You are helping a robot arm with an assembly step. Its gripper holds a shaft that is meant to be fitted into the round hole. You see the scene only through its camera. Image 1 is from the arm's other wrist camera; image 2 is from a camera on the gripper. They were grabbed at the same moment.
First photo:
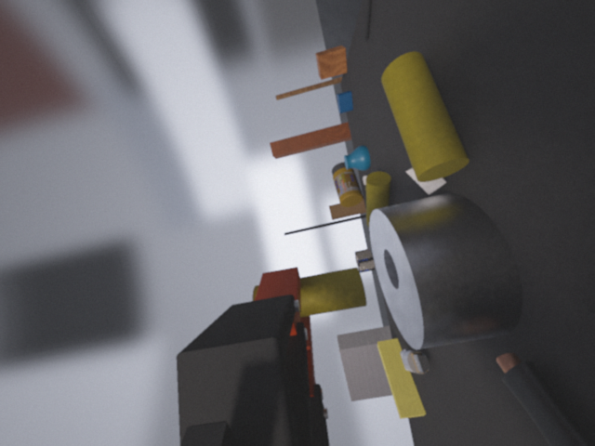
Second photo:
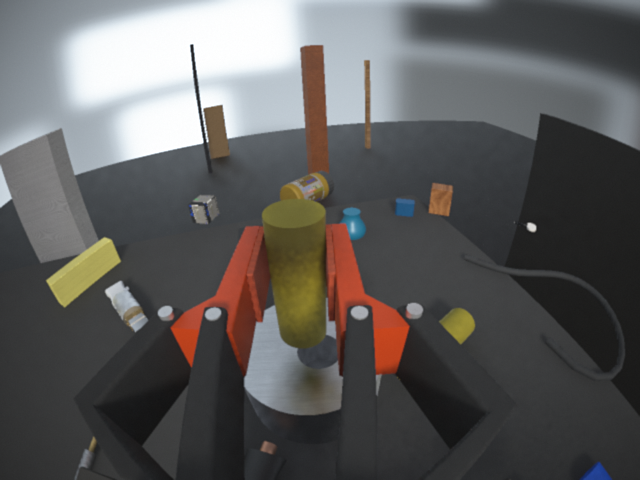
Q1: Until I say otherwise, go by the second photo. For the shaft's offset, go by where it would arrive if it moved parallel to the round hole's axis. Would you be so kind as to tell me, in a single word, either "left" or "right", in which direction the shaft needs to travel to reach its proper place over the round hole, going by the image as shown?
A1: right

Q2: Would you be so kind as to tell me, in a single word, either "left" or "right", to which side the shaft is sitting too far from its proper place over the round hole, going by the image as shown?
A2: left

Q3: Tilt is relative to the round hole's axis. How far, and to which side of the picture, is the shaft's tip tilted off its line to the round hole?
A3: 2° to the left

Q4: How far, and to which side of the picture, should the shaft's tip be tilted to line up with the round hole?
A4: 2° to the right

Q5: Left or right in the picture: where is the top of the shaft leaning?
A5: Right
